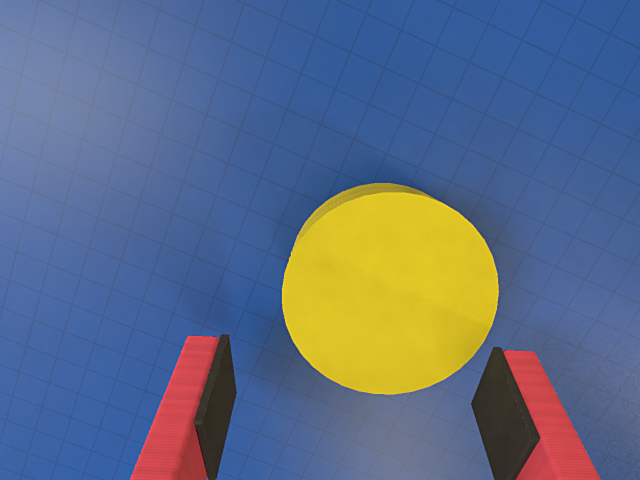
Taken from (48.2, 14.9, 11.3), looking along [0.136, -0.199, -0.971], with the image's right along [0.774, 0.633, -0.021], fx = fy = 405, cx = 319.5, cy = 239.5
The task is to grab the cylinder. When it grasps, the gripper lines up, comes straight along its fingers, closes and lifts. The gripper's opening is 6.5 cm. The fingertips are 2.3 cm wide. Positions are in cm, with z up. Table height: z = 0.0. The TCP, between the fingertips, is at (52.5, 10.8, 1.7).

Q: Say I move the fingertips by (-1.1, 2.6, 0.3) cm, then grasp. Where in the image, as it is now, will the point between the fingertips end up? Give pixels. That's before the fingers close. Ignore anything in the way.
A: (394, 274)

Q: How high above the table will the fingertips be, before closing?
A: 2.0 cm

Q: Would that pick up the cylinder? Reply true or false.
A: true

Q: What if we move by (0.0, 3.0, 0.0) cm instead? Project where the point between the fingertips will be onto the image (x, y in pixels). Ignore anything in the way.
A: (434, 288)

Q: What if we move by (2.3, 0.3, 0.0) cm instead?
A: (429, 410)

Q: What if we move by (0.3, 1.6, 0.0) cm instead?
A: (407, 333)

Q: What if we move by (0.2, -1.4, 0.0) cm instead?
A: (328, 408)
